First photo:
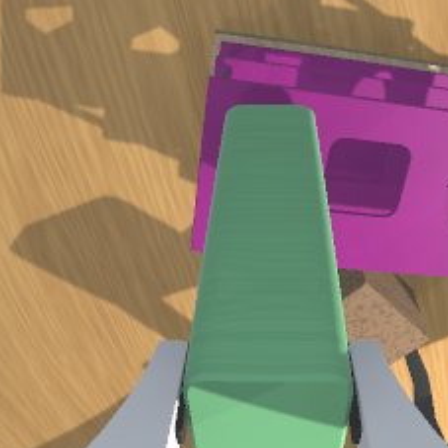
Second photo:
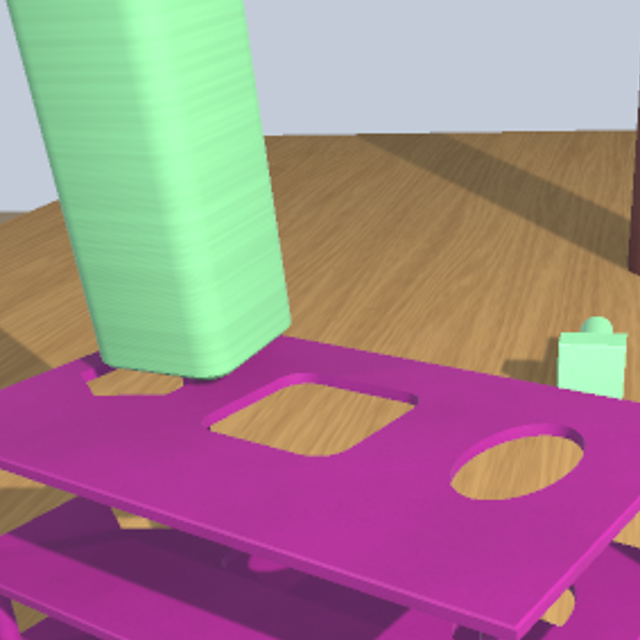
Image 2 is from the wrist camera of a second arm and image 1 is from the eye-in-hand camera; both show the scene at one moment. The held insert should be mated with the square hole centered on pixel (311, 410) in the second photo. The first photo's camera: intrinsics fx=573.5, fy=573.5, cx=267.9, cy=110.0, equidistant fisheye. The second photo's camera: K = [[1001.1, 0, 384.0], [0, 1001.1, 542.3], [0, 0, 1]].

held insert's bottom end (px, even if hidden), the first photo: x=270, y=143
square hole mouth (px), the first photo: x=365, y=179
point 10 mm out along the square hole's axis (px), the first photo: x=369, y=191
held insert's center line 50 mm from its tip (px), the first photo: x=269, y=223
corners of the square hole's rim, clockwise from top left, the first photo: x=332, y=135, x=414, y=146, x=395, y=219, x=316, y=210
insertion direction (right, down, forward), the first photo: [0.00, -0.34, 0.94]
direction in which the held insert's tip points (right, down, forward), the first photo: [0.01, -0.42, 0.91]
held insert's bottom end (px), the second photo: x=199, y=343
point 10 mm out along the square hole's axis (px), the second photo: x=307, y=360
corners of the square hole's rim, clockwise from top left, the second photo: x=187, y=424, x=297, y=369, x=431, y=396, x=328, y=461
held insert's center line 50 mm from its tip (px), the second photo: x=147, y=95
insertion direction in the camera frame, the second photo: [0.05, 0.86, 0.50]
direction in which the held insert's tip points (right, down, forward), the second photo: [0.09, 0.82, 0.56]
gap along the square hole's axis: 3 mm
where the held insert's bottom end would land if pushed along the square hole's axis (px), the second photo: x=201, y=359
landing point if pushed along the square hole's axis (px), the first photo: x=270, y=140
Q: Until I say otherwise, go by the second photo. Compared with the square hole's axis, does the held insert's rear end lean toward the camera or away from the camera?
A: toward
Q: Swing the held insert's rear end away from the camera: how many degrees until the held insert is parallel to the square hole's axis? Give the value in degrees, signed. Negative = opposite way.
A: 4
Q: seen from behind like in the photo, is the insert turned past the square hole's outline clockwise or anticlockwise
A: anticlockwise
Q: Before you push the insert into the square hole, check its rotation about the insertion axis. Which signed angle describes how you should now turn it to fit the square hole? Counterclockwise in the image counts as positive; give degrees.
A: -8°
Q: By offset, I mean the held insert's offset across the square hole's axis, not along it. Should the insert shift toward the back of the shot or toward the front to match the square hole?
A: Toward the front
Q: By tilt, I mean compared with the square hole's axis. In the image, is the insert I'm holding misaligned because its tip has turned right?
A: Yes
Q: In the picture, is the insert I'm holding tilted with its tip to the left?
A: No
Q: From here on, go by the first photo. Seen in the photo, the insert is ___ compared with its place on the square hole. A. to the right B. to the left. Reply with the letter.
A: B
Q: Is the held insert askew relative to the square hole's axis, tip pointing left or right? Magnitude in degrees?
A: right, 1 degree
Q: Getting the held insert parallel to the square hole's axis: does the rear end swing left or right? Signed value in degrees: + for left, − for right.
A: -1
